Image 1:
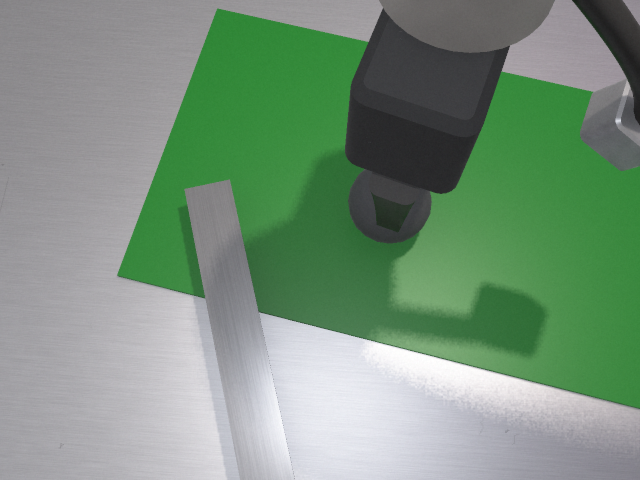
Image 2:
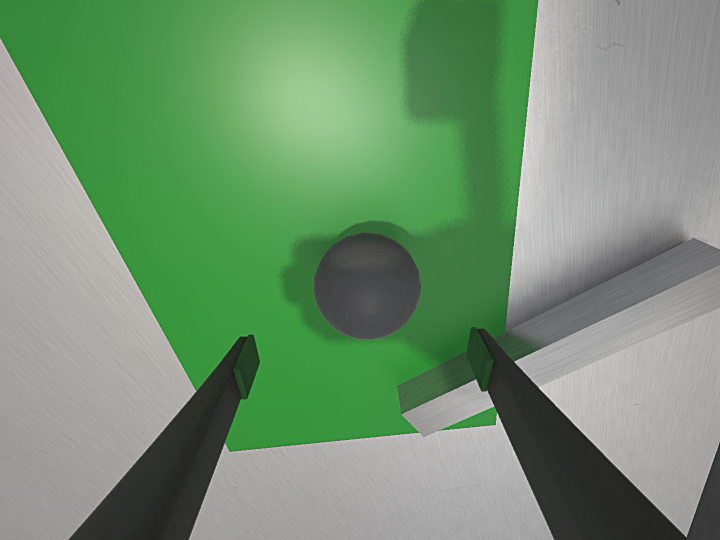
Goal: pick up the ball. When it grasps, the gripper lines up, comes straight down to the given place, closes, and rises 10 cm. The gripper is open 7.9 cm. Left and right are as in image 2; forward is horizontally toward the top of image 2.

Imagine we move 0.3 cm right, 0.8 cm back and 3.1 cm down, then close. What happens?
It slips out of the fingers as they lift.
